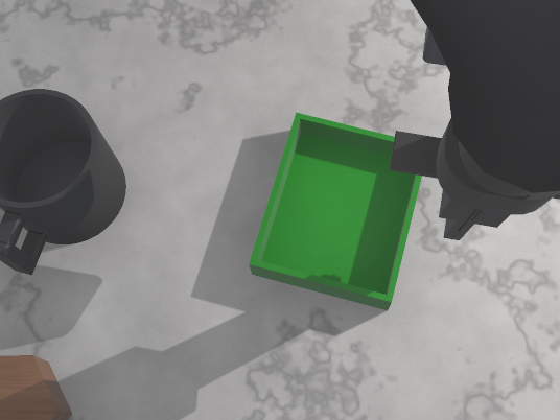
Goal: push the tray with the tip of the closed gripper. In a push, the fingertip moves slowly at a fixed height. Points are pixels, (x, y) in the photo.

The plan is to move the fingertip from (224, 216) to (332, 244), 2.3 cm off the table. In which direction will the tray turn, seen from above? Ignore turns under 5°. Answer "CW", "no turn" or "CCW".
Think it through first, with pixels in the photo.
In the photo, it goes mostly right.
The center of mass is at (340, 211). Projected to the push's height, it's at (341, 205).
The push's line passes below the center of mass.
Pushing right, below the center of mass, turns it counterclockwise.
Answer: CCW
